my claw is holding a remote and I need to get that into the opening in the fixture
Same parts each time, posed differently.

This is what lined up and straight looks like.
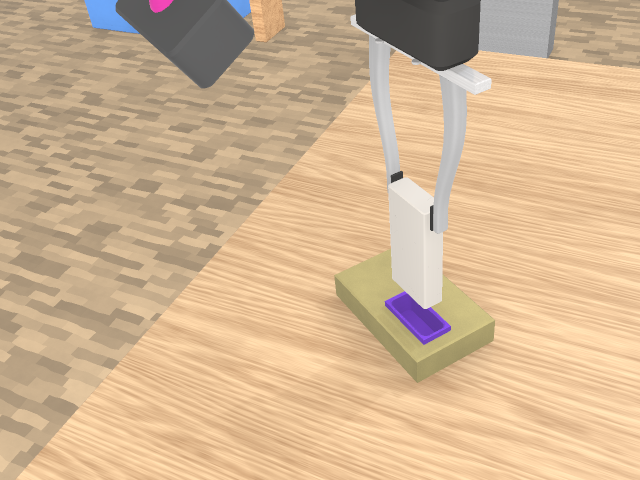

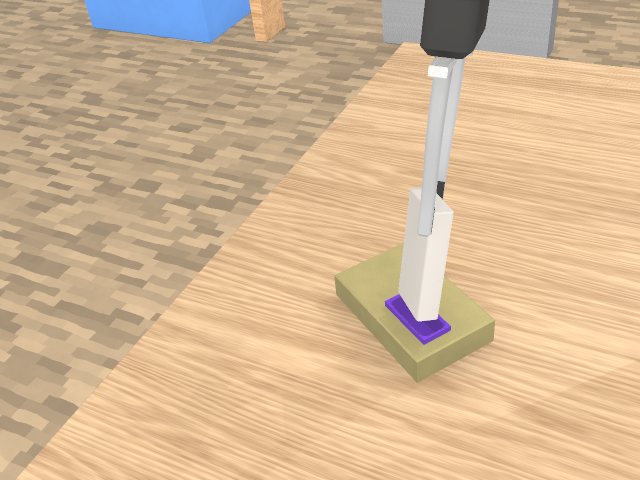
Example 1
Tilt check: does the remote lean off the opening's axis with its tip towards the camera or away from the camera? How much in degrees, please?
12.2° towards
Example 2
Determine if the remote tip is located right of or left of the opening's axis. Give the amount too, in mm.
0.3 mm right
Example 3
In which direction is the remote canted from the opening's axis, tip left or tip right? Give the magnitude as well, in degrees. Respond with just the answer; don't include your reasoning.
7.1° left
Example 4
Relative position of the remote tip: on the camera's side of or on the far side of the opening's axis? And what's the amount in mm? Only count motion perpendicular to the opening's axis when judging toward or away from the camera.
4.7 mm to the camera's side
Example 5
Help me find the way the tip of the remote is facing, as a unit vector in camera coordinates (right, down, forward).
[-0.05, 0.88, 0.47]

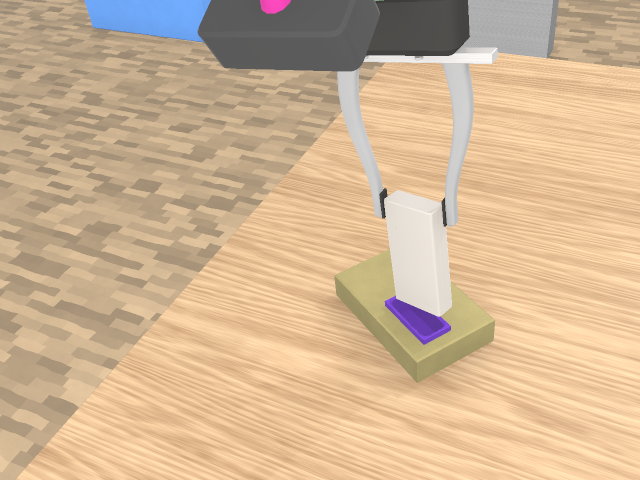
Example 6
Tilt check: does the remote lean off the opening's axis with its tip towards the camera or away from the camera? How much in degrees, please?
7.6° towards
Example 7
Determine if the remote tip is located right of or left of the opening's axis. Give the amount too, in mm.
4.9 mm right
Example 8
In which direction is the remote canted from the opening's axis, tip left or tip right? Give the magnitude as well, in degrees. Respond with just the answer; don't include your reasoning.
4.3° right
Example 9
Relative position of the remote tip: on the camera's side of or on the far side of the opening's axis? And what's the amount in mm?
1.2 mm to the camera's side
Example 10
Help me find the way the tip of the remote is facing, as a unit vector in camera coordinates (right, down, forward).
[0.16, 0.84, 0.52]

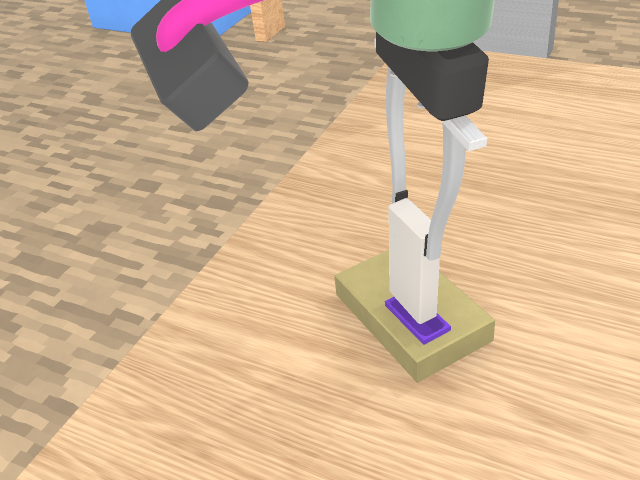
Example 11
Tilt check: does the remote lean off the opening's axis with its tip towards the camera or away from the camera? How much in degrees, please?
2.9° away
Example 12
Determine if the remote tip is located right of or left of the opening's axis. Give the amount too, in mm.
3.0 mm left
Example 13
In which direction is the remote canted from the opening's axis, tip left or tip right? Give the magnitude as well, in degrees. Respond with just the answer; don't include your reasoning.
1.7° left
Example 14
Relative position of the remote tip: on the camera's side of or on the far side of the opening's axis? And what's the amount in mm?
5.6 mm to the far side
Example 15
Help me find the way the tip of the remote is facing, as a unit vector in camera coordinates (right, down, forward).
[0.07, 0.73, 0.67]
